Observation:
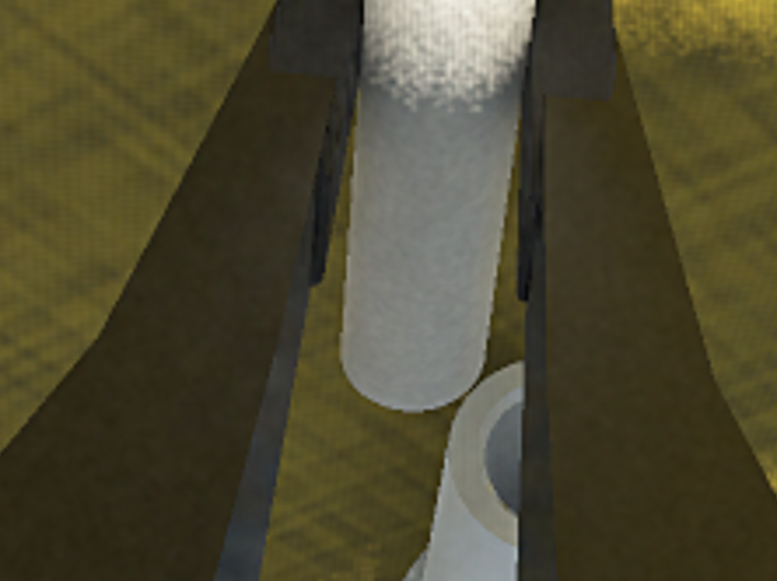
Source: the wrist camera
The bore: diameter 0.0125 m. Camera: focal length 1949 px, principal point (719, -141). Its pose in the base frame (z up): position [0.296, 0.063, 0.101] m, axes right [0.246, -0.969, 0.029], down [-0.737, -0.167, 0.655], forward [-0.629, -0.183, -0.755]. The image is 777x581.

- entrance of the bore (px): (561, 453)
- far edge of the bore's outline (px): (572, 389)
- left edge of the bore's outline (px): (487, 439)
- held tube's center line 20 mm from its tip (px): (431, 177)
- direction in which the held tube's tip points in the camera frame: [-0.16, 0.77, 0.62]
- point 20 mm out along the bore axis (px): (599, 308)
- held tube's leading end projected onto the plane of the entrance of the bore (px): (399, 437)
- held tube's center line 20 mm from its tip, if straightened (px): (440, 185)
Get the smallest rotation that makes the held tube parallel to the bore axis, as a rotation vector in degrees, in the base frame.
[0, -2, -2]
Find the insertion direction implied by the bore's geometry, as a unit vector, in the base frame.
[-1.00, -0.05, 0.00]
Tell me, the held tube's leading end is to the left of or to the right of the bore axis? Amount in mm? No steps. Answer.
13.3 mm left
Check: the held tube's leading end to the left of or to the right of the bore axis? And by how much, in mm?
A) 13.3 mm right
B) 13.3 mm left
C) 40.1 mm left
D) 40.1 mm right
B
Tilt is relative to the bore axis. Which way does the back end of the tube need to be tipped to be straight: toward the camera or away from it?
The back end needs to be tipped toward the camera.
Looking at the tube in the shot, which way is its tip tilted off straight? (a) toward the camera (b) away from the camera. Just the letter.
a
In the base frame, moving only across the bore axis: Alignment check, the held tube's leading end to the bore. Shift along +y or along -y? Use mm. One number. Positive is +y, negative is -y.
-13.3
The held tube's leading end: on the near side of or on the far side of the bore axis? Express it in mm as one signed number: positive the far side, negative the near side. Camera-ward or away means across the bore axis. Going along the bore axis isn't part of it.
-1.4
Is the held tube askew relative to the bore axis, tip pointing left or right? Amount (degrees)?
2° right
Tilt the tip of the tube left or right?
Left
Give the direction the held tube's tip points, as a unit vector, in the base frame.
[-1.00, -0.09, 0.03]
